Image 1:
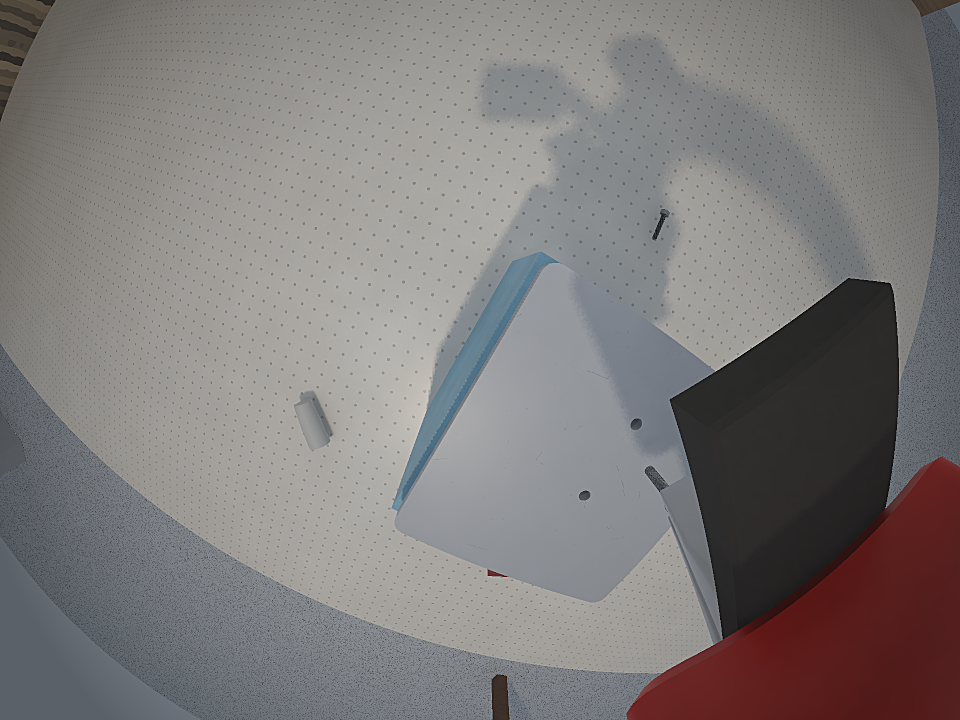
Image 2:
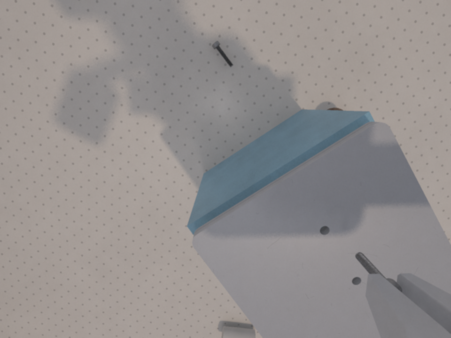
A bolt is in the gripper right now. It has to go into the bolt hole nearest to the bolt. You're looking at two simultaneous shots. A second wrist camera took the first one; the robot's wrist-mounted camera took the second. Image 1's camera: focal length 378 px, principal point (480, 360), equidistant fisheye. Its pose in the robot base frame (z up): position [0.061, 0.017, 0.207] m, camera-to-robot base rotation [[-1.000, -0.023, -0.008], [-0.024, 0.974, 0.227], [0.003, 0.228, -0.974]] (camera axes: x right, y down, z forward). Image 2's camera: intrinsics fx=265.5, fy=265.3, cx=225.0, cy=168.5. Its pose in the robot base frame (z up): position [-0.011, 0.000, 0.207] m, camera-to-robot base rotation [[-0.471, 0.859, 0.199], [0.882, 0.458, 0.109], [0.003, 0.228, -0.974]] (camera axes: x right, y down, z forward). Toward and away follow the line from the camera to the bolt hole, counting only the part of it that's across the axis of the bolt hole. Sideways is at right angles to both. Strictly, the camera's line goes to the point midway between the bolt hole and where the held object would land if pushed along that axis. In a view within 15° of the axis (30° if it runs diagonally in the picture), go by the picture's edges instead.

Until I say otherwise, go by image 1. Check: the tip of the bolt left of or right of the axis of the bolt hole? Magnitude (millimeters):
left, 6.0 mm

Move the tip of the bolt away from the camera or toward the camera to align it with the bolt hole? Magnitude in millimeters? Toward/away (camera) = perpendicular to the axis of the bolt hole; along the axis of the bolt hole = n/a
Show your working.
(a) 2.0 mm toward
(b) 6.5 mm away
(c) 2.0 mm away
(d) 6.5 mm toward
Image 1: tip at (649, 469), bolt hole at (636, 424)
Image 2: tip at (359, 255), bolt hole at (324, 230)
Let g be the gap along the axis, d the offset away from image 1's camera, and s the offset to the right in image 1
s ≈ -6.0 mm
In image 1 it looks 12.1 mm out along the axis: 0.54 g + 0.84 d + 0.04 s = 12.1
In image 2 it looks 3.9 mm across the axis (right is positive): 0.93 d + 0.36 s = 3.9
Solving: g = 12.7 mm, d = 6.5 mm
Answer: d
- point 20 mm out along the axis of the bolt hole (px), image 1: (664, 453)
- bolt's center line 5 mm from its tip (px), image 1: (656, 478)
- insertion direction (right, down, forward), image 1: [0.00, -0.23, 0.97]
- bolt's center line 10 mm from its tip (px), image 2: (374, 272)
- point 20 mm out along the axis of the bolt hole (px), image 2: (347, 258)
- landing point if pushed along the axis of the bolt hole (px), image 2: (343, 238)
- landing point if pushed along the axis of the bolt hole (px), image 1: (633, 450)
